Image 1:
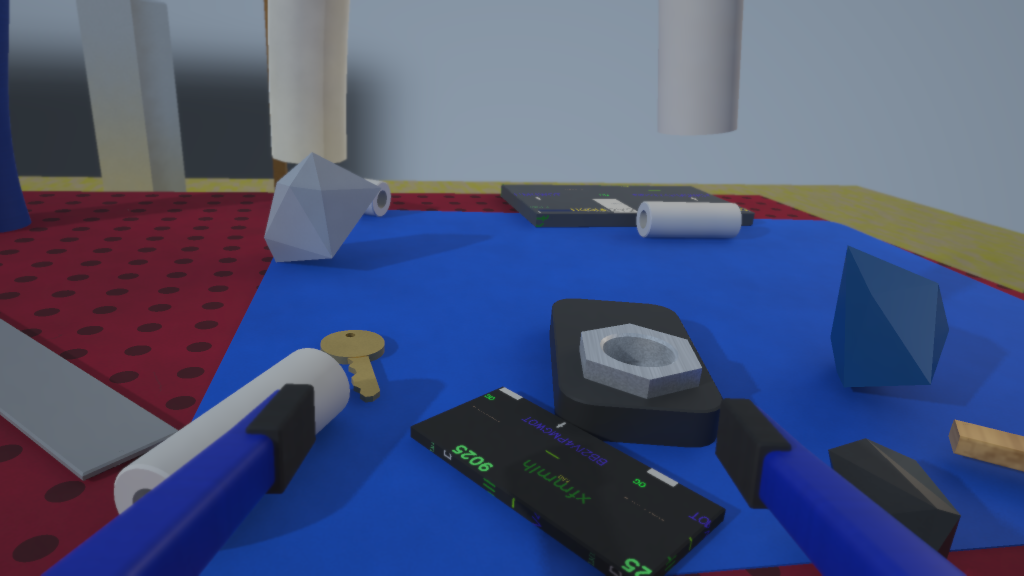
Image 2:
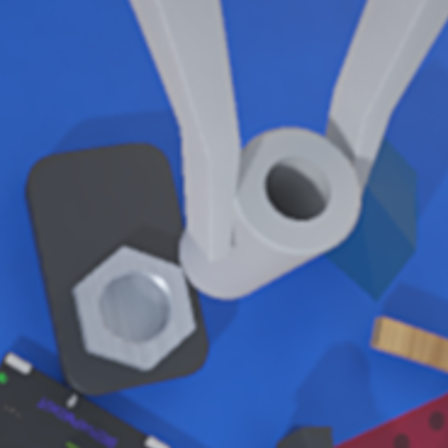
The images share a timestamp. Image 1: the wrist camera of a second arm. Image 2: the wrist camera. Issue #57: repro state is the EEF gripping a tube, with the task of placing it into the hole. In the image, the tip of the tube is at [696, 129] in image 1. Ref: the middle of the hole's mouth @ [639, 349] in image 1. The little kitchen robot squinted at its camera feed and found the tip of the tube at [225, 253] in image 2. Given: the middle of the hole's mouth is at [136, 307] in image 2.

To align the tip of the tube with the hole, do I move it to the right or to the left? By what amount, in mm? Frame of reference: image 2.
Left, 7.5 mm
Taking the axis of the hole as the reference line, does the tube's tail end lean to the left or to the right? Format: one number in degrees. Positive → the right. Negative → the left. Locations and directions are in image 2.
-8
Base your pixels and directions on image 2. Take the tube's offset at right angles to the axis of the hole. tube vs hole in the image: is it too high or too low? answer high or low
high
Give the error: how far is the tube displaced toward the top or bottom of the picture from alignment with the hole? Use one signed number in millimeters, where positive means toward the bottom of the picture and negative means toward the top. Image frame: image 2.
-4.4 mm
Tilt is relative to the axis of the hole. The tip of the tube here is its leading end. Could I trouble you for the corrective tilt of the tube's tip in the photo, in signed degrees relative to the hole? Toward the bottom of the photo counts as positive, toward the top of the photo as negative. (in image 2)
+2°
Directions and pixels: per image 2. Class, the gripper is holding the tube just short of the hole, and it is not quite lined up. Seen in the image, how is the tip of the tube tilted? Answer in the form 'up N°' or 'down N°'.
up 2°
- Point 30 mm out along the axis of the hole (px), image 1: [651, 267]
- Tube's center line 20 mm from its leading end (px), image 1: [698, 62]
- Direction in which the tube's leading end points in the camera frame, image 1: [0.07, 0.94, 0.35]
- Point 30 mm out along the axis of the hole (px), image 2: [156, 294]
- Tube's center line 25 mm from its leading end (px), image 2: [247, 233]
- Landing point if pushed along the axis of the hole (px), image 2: [157, 296]
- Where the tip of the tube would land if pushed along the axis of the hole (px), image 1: [661, 347]
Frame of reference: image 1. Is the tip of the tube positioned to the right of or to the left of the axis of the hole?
Right
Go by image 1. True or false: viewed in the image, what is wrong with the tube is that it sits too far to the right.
True
